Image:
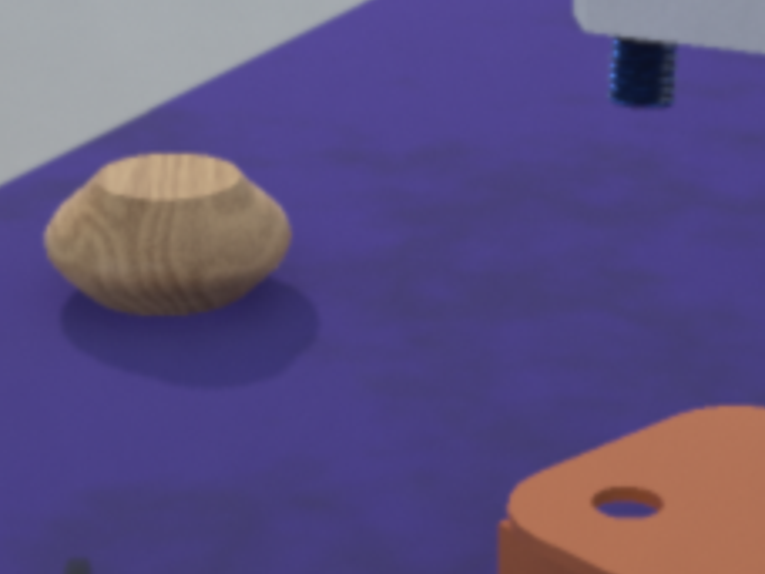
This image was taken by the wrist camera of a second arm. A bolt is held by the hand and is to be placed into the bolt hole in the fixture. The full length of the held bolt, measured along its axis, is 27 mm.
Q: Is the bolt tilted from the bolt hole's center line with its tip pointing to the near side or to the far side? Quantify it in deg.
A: 3 deg to the near side
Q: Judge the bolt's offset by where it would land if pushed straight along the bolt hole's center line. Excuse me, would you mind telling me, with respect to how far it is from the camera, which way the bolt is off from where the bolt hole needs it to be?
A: Too near the camera
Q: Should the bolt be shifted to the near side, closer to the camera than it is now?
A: No
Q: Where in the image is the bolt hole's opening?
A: (627, 502)
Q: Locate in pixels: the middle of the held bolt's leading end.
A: (641, 101)
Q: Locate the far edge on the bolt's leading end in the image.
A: (641, 93)
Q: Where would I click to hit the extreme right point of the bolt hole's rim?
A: (663, 504)
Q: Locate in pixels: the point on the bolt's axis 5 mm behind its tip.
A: (643, 58)
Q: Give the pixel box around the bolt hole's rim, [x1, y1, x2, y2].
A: [591, 486, 663, 519]
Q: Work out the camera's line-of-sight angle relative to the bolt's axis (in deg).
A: 76
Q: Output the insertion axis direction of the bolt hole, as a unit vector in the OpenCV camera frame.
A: [-0.03, 0.97, 0.25]
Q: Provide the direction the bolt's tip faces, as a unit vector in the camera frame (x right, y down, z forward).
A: [-0.06, 0.98, 0.21]
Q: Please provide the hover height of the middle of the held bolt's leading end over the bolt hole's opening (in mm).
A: 50.6
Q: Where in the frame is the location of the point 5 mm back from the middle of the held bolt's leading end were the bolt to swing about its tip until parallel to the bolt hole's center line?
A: (642, 59)
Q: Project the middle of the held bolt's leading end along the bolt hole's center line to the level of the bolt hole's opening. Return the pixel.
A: (625, 507)
